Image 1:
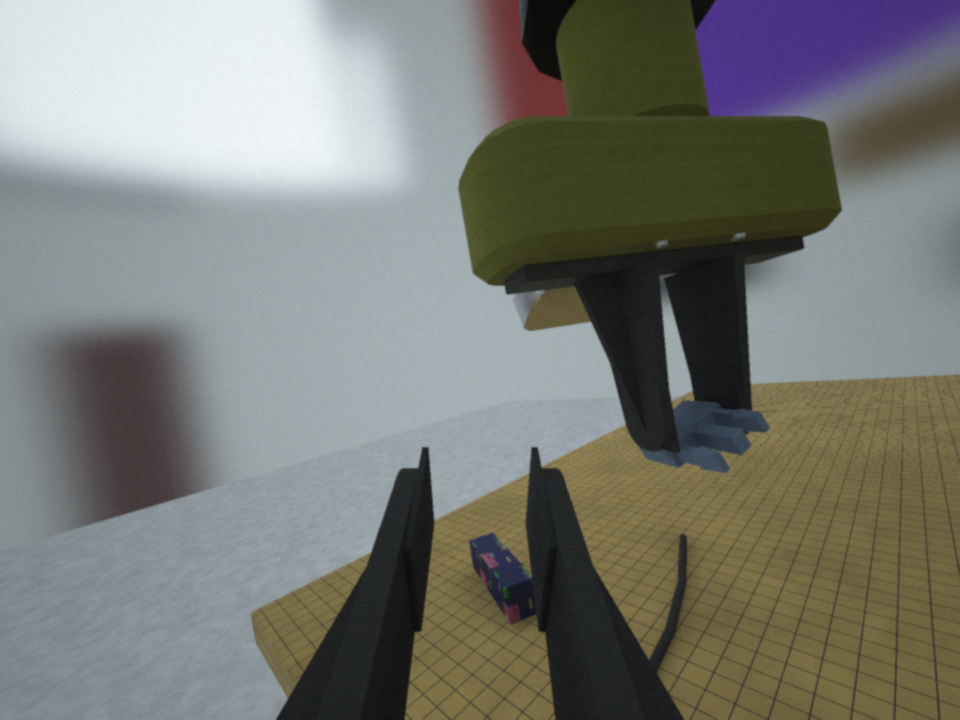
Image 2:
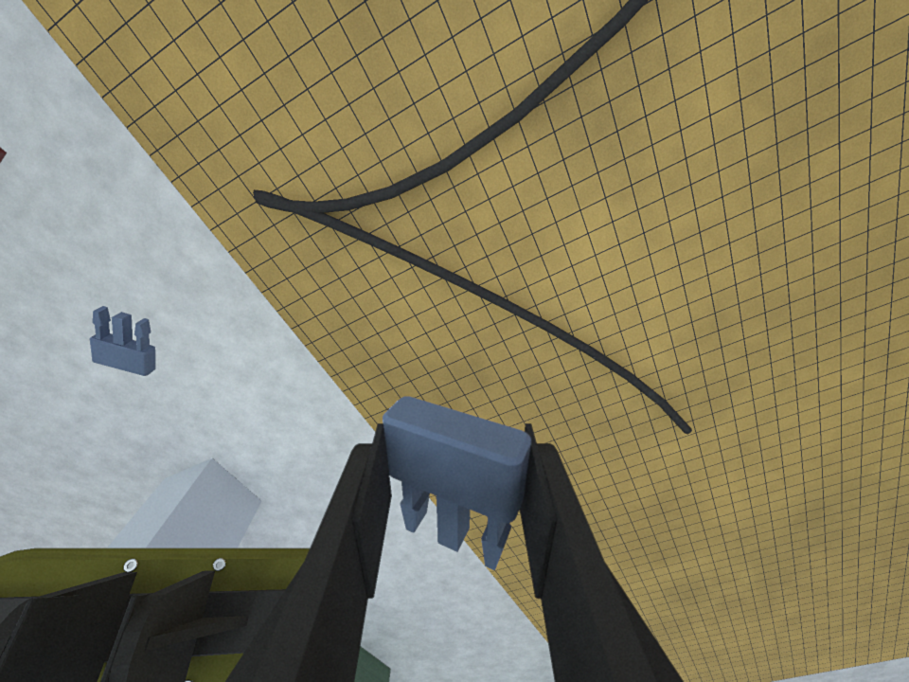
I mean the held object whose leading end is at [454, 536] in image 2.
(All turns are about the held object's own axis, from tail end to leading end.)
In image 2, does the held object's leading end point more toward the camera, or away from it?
Away
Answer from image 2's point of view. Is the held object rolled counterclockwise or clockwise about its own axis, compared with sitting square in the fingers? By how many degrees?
Clockwise, 26°
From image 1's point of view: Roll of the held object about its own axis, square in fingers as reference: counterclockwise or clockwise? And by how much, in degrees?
Counterclockwise, 26°
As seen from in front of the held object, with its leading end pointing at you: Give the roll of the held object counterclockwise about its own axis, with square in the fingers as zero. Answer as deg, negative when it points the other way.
26
